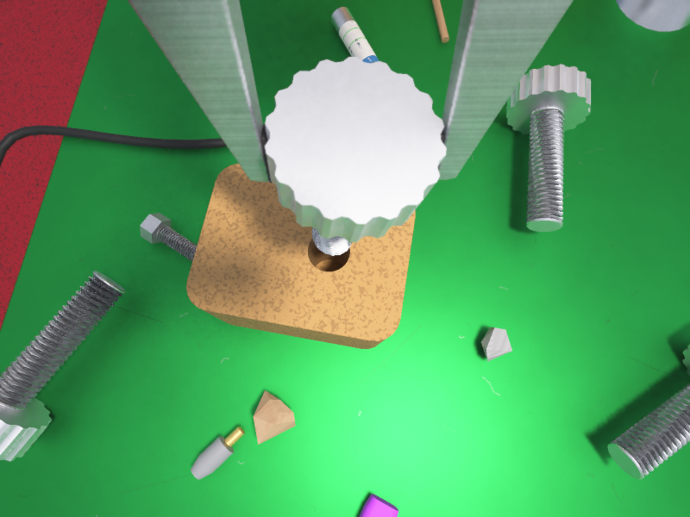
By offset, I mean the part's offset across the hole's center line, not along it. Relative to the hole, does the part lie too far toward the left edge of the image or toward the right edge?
It lies too far toward the right edge.
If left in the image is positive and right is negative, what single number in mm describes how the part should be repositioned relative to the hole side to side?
+1.9 mm
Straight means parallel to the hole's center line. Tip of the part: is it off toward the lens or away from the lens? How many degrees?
Away from the lens, 2.3°
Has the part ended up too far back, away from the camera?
Yes
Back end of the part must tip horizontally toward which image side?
Left
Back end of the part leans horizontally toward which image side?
Right
